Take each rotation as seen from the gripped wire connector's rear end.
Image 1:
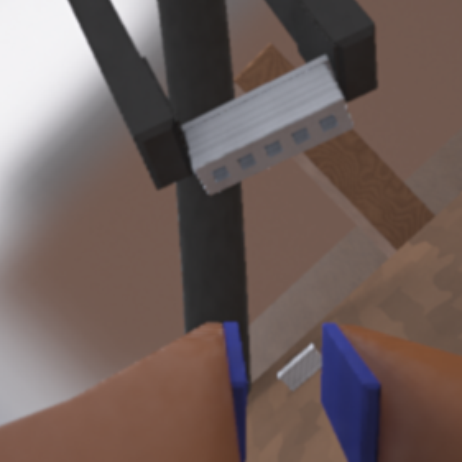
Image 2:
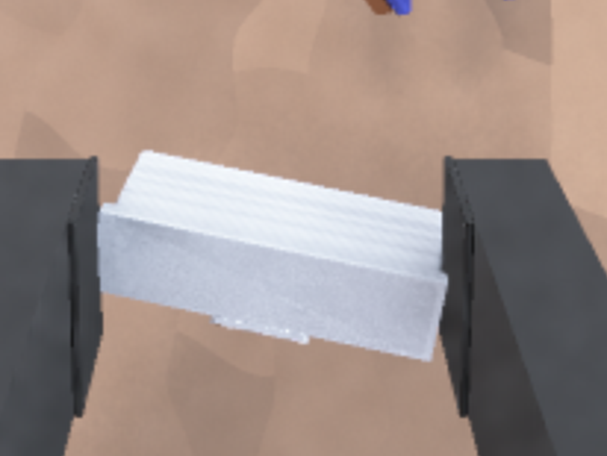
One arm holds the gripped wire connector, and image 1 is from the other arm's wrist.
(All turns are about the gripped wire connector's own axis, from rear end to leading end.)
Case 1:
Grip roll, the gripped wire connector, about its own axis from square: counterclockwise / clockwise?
clockwise
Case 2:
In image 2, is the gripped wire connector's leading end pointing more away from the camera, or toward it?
away
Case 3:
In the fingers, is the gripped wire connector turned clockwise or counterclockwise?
clockwise
